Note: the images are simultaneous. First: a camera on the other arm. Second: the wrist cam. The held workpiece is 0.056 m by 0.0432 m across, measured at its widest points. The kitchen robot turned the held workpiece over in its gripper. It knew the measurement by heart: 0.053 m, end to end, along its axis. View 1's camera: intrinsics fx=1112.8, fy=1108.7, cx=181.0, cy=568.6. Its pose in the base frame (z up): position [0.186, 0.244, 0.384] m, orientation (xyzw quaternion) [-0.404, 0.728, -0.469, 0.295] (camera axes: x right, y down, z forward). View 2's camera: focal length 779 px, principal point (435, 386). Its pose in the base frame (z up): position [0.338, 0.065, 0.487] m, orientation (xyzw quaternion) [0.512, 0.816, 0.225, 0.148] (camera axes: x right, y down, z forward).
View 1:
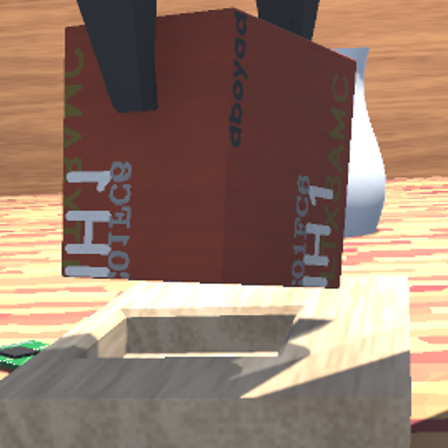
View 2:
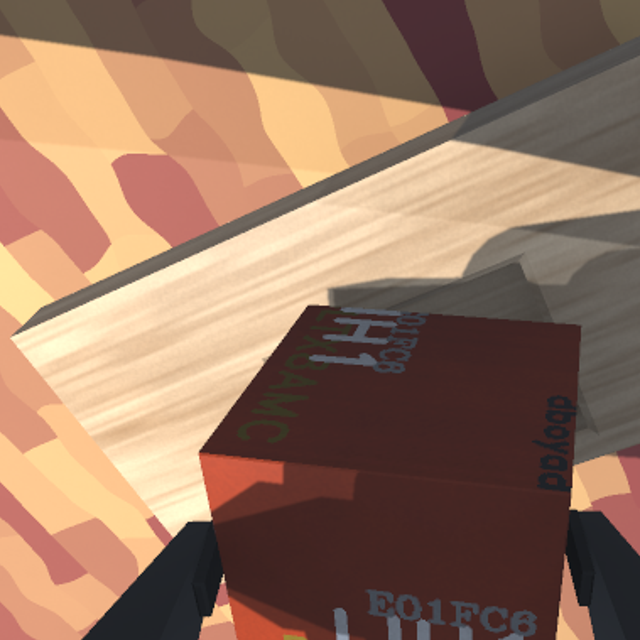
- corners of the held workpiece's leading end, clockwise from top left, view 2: (308, 303), (581, 324), (564, 495), (325, 469)
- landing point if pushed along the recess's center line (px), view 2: (442, 376)
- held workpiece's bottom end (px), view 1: (206, 283)
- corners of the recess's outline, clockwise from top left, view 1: (66, 356), (125, 310), (296, 306), (273, 353)
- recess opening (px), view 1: (191, 329)
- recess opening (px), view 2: (435, 398)
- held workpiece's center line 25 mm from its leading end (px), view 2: (418, 473)
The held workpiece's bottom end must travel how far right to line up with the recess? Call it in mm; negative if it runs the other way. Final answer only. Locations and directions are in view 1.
-4.2
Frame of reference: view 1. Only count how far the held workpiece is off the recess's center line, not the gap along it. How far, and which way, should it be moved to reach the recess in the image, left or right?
4.2 mm left
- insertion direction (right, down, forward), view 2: [0.01, -0.52, 0.85]
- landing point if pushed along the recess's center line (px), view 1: (208, 332)
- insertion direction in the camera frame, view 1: [0.05, 0.92, 0.39]
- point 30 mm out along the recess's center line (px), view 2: (433, 477)
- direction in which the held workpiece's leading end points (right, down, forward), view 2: [0.18, -0.52, 0.84]
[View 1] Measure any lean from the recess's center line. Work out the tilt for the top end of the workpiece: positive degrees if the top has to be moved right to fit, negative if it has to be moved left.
-5°
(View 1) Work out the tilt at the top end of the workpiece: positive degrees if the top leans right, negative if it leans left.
+5°
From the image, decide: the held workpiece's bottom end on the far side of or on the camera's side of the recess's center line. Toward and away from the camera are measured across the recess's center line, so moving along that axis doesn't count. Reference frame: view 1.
camera's side
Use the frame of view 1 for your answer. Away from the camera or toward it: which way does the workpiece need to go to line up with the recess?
away
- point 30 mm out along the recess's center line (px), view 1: (185, 202)
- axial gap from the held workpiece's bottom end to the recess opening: 11.8 mm
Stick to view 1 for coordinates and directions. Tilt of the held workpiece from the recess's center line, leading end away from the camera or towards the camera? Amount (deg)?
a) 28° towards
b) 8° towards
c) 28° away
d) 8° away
b
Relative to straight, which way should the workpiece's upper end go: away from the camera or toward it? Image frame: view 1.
Its upper end should go toward the camera.
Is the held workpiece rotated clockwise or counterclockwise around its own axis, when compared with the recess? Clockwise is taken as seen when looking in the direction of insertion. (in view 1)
clockwise
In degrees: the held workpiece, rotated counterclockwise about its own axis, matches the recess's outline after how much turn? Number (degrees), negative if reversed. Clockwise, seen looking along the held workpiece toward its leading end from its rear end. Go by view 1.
24
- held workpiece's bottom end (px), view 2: (441, 403)
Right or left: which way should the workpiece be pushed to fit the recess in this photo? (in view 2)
It should be pushed to the left.
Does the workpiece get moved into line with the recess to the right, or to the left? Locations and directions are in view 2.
left
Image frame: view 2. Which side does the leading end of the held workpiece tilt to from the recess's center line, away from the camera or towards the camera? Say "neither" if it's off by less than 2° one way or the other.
neither
